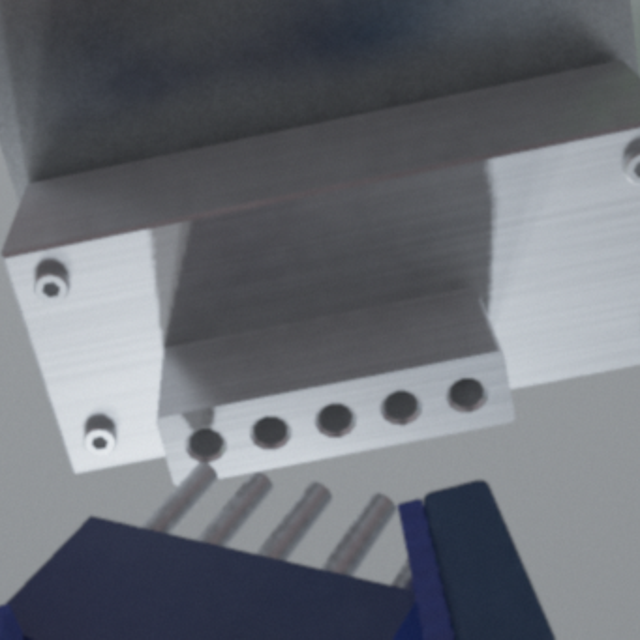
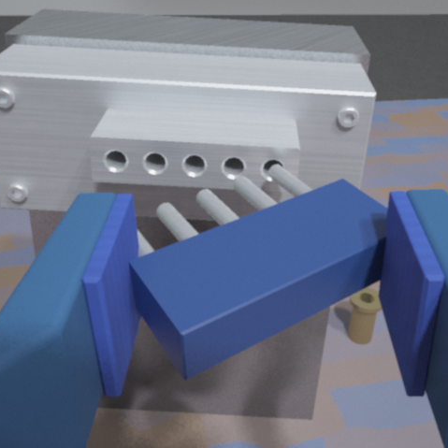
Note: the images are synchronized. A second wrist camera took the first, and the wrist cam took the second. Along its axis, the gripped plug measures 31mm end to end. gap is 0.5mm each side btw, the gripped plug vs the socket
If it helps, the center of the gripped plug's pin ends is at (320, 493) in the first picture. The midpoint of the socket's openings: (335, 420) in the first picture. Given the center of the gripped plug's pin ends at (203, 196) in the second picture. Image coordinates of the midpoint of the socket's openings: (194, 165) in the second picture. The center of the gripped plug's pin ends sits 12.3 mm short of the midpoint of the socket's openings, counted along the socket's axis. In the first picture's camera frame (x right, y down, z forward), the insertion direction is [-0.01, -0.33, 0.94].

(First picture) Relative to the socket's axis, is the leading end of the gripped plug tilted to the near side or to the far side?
near side
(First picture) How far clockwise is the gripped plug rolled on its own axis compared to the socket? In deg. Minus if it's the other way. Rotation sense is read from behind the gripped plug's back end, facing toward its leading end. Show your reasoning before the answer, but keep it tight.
Across its leading end, its midline runs from (197, 471) to (465, 520)
Matched to the socket, that would run from (194, 461) to (467, 531)
So it's rolled about 4° counterclockwise
Answer: -4
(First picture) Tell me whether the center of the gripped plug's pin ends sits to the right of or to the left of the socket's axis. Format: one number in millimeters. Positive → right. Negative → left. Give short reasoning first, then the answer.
Leading end at (320, 493), socket at (335, 420)
Gap along the axis ≈ 12.3 mm
Pushed straight in, it lands at (312, 424)
Its miss has a component of 23.8 px left
Scale that way ≈ 8.33 px/mm
Offset = 23.8 / 8.33 = 2.9 mm
Answer: -2.9
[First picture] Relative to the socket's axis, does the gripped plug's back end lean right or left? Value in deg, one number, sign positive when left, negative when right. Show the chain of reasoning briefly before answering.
Leading end at (320, 493)
20 mm back along its center line: (219, 626)
If it were straight, that would be at (336, 637)
The difference has a component of 117.3 px left
At about 10.46 px/mm, that's 117.3 / 10.46 = 11.2 mm
Its back end leans asin(11.2 / 20) = 34° that way, so its leading end points right
Answer: 34
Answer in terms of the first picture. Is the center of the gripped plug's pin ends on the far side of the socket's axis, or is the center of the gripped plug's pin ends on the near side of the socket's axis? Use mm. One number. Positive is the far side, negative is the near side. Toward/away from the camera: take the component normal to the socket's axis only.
0.3
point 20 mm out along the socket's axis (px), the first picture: (353, 538)
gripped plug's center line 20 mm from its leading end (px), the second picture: (265, 255)
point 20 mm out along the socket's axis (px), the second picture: (183, 218)
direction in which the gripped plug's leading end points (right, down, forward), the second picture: [-0.54, -0.43, 0.72]
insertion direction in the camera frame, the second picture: [0.03, -0.46, 0.89]
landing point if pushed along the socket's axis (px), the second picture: (208, 166)
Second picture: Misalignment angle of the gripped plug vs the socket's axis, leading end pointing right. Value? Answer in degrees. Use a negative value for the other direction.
-34
